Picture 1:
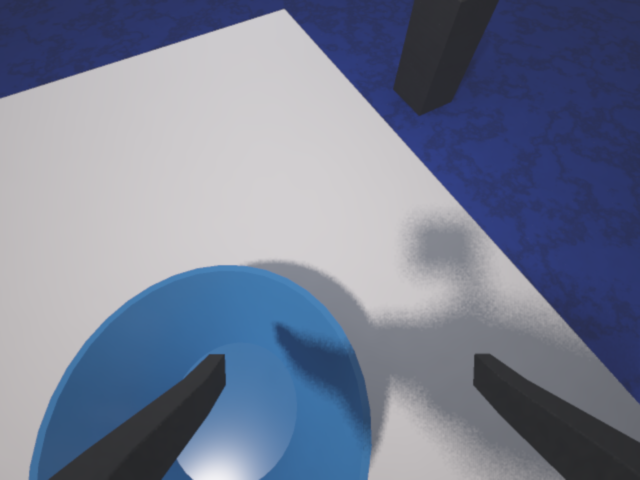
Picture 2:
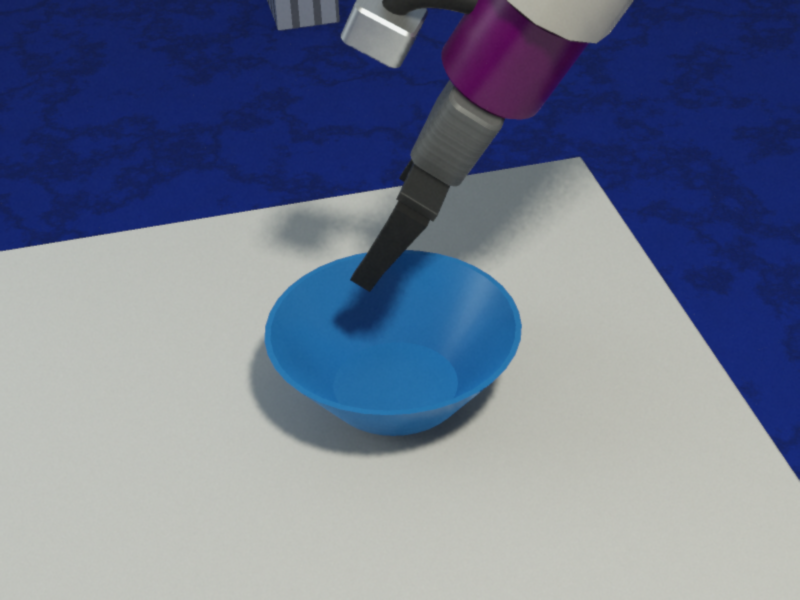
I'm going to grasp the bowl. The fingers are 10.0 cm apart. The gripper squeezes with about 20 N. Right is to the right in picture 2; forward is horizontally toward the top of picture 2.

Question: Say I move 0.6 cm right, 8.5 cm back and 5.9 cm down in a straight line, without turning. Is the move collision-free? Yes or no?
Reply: No
